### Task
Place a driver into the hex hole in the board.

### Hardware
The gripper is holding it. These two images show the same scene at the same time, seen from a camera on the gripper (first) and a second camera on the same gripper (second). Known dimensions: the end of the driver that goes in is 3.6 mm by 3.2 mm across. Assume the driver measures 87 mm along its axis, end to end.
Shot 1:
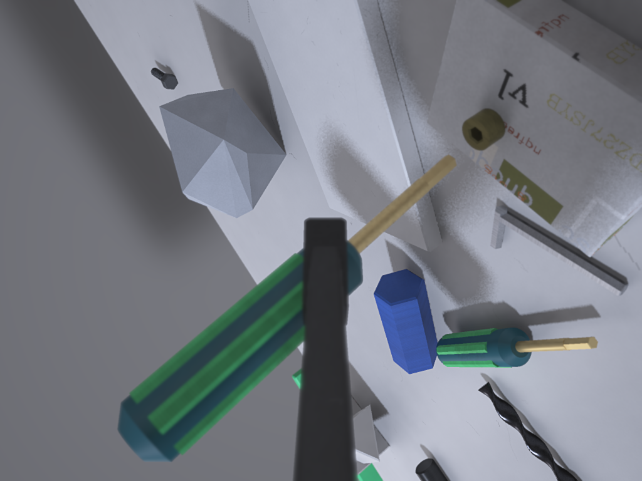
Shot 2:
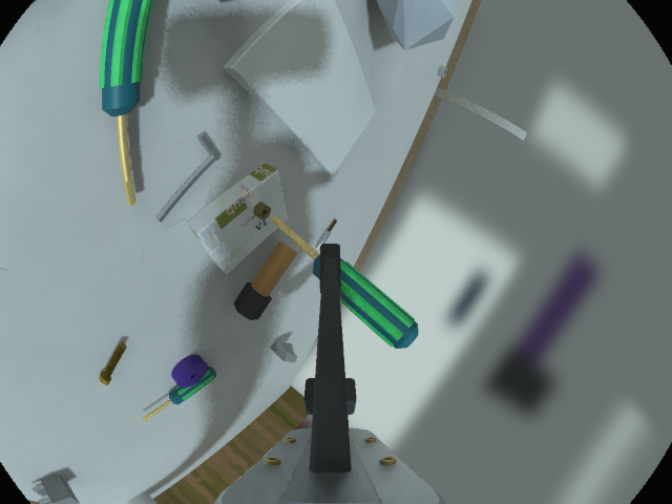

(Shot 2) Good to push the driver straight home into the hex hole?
Not yet. Swing the driver's rear end 6 degrees up in the image and 3 degrees away from the camera, pivoting on its tip. Shift the driver 2.4 mm away from the camera. Then push it straight in.
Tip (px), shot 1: [451, 160]
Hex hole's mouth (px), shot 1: [475, 134]
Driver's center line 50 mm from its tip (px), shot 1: [292, 302]
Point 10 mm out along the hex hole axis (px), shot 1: [444, 155]
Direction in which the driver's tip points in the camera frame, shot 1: [0.70, -0.60, 0.37]
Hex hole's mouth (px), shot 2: [265, 213]
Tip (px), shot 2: [273, 218]
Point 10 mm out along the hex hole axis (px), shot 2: [278, 221]
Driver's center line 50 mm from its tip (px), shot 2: [345, 282]
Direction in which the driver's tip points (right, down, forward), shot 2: [-0.70, -0.60, 0.37]
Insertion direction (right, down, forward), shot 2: [-0.78, -0.53, 0.32]
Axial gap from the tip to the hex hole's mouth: 8.2 mm
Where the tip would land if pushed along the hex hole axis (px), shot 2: [263, 211]
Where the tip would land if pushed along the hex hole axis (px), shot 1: [475, 143]
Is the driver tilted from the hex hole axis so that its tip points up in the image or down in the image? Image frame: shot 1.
Up
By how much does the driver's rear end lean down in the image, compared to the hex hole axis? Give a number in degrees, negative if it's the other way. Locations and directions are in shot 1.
6
